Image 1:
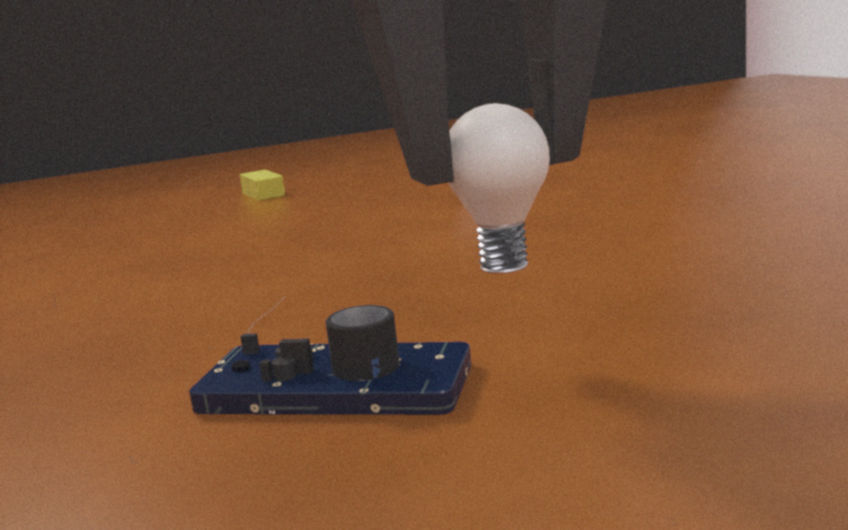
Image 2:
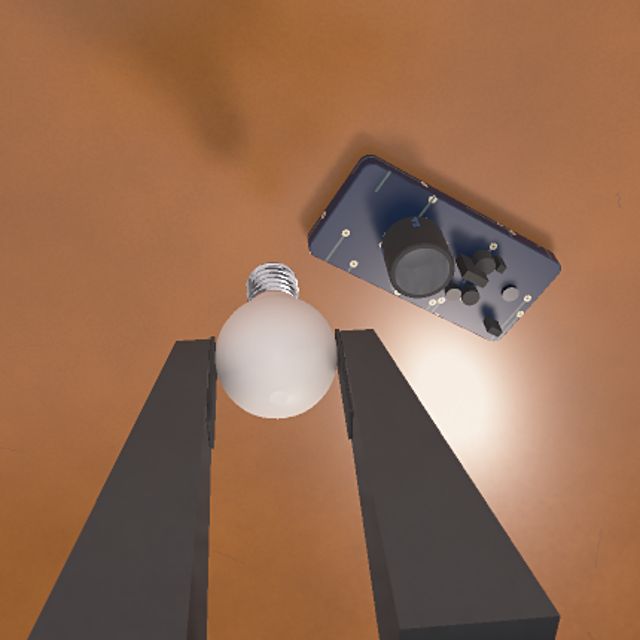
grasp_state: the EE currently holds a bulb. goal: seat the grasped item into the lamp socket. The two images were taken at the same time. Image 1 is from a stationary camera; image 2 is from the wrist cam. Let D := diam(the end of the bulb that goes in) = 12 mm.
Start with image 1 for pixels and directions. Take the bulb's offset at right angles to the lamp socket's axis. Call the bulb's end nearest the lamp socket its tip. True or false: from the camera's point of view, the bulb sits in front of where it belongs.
False
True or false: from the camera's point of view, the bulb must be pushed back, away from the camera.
False
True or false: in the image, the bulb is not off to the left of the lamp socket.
True
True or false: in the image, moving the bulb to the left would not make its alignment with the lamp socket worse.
True
